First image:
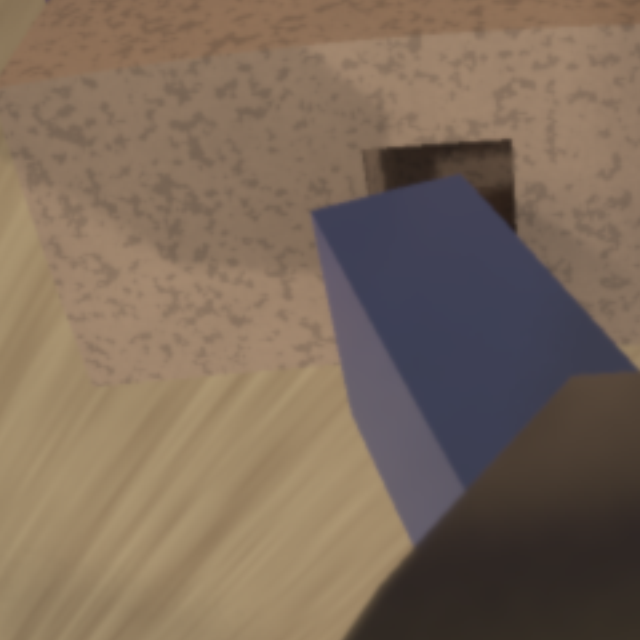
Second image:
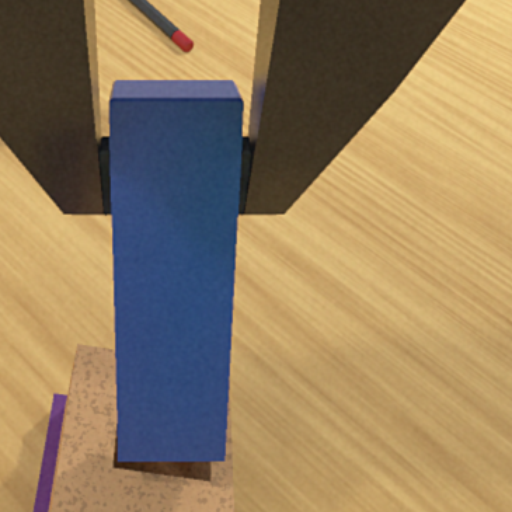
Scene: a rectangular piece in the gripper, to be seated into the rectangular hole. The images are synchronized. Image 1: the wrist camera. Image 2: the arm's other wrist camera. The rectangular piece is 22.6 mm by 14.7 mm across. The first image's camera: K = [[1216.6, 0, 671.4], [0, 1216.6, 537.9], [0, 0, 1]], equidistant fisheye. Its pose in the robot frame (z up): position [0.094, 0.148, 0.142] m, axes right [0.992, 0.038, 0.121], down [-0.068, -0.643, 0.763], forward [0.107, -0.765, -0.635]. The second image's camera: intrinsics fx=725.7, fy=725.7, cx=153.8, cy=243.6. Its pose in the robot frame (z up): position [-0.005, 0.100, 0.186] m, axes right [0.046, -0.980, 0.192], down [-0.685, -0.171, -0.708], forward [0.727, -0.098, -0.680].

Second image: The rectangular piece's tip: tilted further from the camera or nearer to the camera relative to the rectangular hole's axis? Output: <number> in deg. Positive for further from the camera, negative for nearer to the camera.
-14.7
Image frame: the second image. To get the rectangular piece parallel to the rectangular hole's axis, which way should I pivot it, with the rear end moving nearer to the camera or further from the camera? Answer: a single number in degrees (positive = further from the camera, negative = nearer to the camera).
-14.7
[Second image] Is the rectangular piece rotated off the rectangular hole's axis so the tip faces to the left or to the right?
right
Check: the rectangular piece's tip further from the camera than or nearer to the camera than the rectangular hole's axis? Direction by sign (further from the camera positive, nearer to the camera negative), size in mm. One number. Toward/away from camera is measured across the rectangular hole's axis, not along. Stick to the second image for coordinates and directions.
-4.0
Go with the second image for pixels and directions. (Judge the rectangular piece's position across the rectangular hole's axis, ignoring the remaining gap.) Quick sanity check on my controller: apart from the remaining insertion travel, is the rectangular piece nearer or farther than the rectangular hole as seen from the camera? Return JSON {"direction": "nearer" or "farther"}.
{"direction": "nearer"}
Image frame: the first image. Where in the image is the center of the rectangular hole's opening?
(445, 236)
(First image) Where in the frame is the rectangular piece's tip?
(401, 294)
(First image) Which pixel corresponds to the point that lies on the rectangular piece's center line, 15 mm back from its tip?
(444, 363)
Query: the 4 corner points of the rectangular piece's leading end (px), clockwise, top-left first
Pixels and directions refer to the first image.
(315, 212), (453, 178), (479, 369), (354, 405)
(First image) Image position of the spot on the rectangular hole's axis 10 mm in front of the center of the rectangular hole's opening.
(443, 295)
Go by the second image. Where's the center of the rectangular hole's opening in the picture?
(163, 445)
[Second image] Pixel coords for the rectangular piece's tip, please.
(170, 440)
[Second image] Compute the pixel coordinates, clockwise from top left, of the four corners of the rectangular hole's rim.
(117, 411), (210, 425), (211, 481), (112, 467)
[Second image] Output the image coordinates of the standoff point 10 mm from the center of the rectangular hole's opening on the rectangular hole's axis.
(172, 422)
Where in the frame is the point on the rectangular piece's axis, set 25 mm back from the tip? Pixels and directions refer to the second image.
(172, 343)
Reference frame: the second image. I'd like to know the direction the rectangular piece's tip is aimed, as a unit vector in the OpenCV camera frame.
[0.00, 0.91, 0.42]
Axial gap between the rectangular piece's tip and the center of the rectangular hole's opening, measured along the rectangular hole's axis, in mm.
9.5 mm
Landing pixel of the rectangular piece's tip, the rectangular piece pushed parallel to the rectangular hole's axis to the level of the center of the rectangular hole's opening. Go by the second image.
(162, 461)
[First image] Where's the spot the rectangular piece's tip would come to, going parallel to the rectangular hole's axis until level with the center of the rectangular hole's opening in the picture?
(405, 238)
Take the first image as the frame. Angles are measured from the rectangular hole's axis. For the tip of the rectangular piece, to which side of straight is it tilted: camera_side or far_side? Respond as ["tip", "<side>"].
["tip", "far_side"]
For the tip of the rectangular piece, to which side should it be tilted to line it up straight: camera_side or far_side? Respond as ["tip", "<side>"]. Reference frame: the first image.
["tip", "camera_side"]
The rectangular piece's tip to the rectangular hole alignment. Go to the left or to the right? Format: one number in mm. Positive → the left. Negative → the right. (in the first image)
-4.2
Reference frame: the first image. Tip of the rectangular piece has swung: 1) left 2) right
1
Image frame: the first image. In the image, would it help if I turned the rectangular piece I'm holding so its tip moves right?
Yes
